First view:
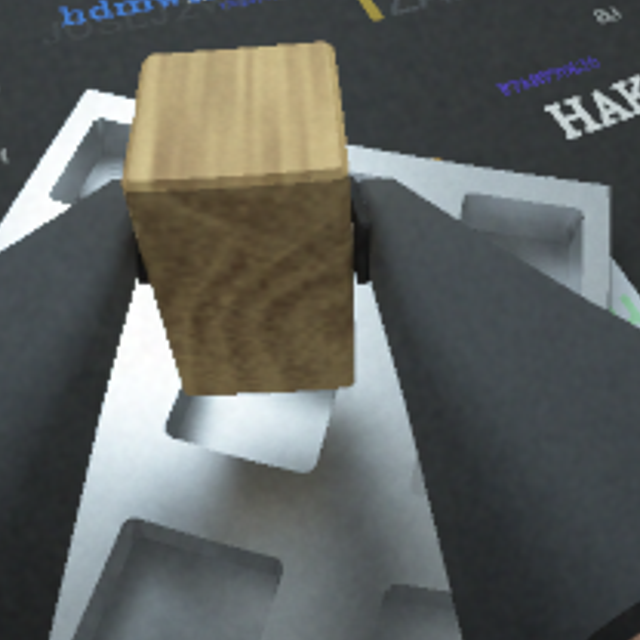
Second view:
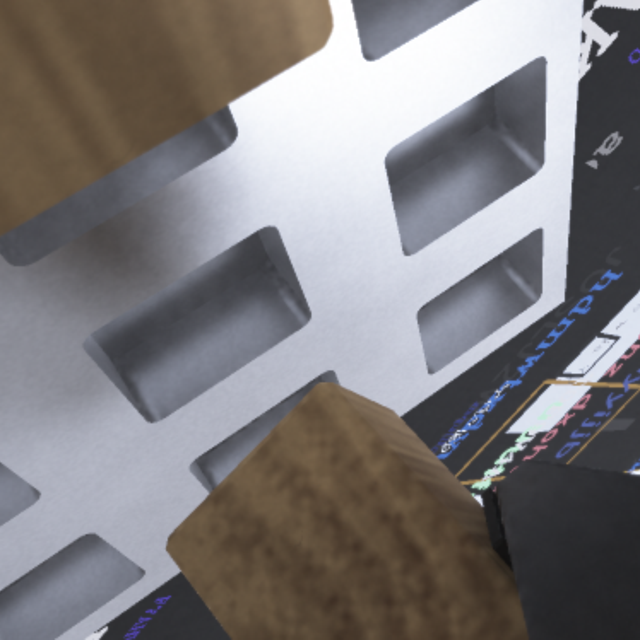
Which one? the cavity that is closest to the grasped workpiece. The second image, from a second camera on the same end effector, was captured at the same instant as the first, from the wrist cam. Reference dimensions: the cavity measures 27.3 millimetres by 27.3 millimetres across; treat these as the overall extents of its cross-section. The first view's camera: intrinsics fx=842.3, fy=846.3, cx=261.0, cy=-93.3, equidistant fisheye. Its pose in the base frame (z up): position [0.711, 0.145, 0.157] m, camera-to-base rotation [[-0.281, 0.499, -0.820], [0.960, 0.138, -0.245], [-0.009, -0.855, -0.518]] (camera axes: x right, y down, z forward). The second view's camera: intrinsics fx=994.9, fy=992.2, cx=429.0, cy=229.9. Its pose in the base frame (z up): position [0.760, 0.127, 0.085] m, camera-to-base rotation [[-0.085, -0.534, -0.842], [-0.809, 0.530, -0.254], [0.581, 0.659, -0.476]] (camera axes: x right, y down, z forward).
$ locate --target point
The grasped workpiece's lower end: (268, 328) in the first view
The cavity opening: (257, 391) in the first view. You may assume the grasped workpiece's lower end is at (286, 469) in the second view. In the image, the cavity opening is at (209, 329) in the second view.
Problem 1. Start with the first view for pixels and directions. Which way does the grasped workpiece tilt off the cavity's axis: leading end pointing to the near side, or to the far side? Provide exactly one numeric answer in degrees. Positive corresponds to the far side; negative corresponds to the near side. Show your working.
If it were straight, the grasped workpiece would be seen about 30° from end-on
It's seen about 35° from end-on
Its rear end leans 35 - 30 = 5° to the far side, so its leading end points to the near side
=> -5
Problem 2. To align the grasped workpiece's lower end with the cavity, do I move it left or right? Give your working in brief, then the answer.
Leading end at (268, 328), cavity at (257, 391)
Gap along the axis ≈ 22.1 mm
Pushed straight in, it lands at (268, 387)
Its miss has a component of 11.0 px right
Scale that way ≈ 5.57 px/mm
Offset = 11.0 / 5.57 = 2.0 mm
=> Left
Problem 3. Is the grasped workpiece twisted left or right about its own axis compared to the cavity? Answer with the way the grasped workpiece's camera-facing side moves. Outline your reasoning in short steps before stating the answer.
Across its leading end, its midline runs from (193, 331) to (344, 322)
Matched to the cavity, that would run from (197, 314) to (343, 340)
So it's rolled about 17° right
=> Right
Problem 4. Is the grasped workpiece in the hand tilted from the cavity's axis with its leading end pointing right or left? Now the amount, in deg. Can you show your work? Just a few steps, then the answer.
Leading end at (268, 328)
30 mm back along its center line: (249, 204)
If it were straight, that would be at (267, 216)
The difference has a component of 18.3 px left
At about 7.4 px/mm, that's 18.3 / 7.4 = 2.5 mm
Its rear end leans asin(2.5 / 30) = 5° that way, so its leading end points right
=> 5° right
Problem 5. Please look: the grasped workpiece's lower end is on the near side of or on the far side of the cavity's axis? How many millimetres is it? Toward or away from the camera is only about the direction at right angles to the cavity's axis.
0.9 mm to the far side
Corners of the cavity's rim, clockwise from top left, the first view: (209, 314), (349, 346), (312, 475), (160, 434)
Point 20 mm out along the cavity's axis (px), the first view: (256, 338)
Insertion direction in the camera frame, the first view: [0.01, 0.86, 0.52]
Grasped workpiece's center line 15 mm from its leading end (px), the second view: (364, 561)
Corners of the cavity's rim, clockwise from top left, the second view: (77, 342), (274, 220), (314, 320), (151, 427)
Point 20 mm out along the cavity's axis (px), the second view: (286, 444)
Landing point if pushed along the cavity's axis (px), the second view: (201, 341)
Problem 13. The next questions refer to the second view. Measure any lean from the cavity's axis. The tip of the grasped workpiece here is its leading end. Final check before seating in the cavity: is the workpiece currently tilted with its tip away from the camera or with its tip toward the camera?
It is tilted with its tip 3° toward the camera.
